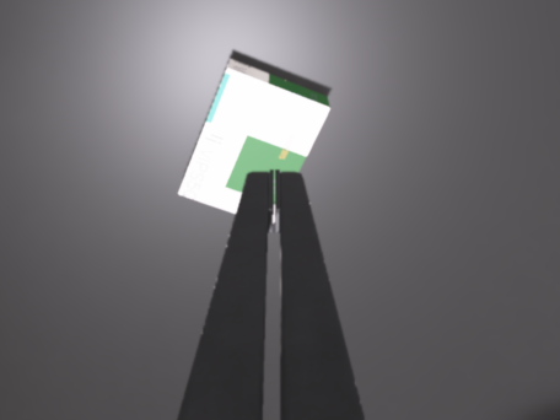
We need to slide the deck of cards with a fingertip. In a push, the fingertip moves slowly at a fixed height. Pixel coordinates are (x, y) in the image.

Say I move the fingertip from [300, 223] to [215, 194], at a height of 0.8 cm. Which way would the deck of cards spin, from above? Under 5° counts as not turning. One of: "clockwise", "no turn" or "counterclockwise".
clockwise
